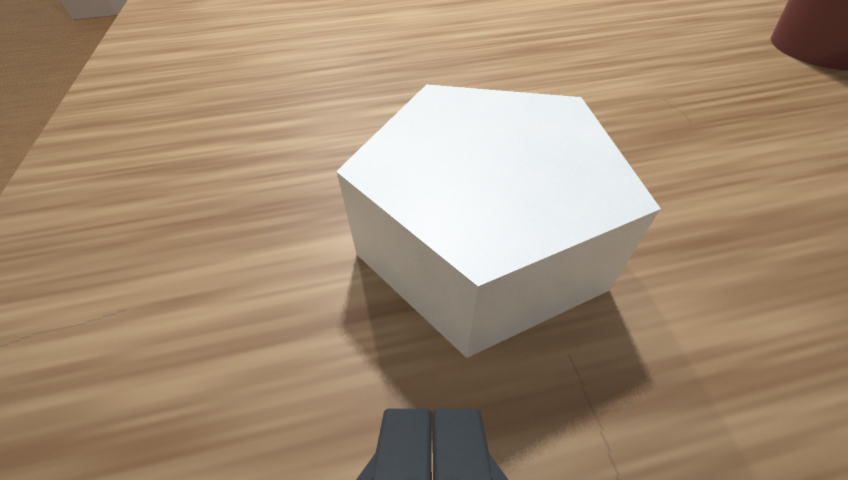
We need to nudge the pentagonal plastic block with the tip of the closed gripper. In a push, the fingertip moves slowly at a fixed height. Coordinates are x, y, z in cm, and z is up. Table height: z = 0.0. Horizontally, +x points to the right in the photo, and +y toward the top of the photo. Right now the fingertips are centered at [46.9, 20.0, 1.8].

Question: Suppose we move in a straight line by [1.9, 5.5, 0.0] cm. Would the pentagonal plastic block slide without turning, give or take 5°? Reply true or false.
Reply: false

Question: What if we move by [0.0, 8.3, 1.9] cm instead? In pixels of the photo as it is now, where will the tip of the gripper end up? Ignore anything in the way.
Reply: [428, 112]
